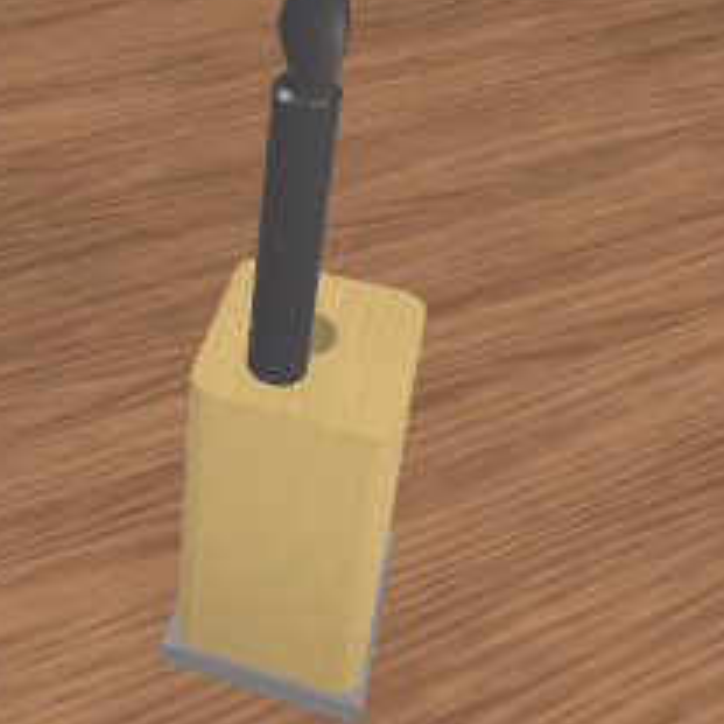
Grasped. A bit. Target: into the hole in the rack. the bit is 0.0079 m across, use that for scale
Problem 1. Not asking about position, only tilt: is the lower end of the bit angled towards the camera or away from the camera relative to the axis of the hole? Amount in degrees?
away, 2 degrees
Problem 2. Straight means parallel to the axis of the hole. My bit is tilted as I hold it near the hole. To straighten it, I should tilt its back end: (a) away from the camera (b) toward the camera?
a
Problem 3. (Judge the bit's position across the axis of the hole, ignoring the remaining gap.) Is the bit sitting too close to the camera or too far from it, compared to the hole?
Too close
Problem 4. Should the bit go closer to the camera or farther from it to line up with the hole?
Farther
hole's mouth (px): (304, 331)
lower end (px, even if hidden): (276, 367)
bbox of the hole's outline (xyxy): [270, 309, 338, 355]
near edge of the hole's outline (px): (302, 354)
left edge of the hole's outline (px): (270, 327)
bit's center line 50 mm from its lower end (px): (313, 26)
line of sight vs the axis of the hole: 49 degrees
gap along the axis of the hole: 6.5 mm
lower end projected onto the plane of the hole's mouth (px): (272, 405)
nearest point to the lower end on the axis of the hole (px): (308, 295)
